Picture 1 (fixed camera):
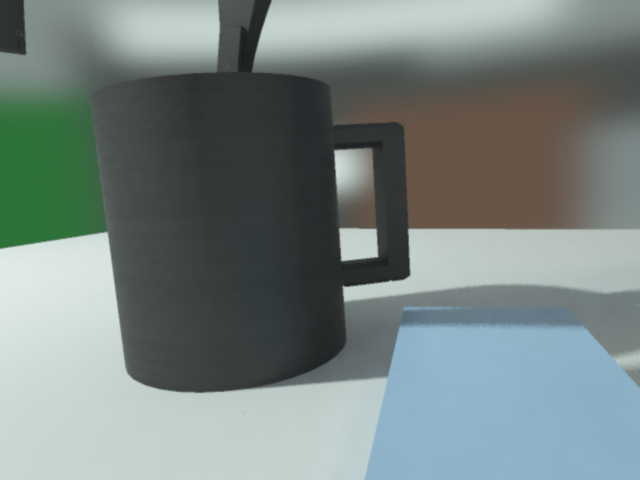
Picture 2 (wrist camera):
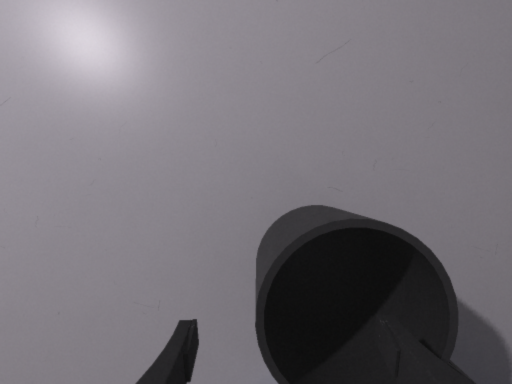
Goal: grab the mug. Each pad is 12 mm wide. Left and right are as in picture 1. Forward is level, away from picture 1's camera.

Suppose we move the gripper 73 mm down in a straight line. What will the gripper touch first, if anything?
The mug
